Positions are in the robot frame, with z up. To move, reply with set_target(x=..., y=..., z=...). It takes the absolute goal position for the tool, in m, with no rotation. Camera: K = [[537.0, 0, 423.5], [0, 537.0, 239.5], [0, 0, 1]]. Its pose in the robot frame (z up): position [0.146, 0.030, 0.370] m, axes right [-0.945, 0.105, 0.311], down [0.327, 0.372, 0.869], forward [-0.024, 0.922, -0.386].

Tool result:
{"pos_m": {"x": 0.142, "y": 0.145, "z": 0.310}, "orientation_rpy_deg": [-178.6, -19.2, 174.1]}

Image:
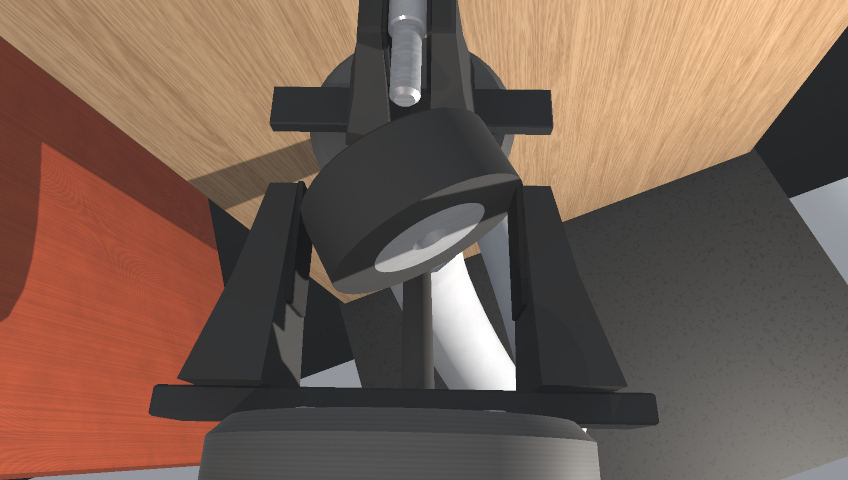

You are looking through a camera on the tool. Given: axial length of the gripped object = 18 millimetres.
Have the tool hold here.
set_target(x=0.142, y=0.145, z=0.310)
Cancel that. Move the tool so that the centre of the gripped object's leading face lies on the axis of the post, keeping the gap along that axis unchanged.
set_target(x=0.140, y=0.145, z=0.311)
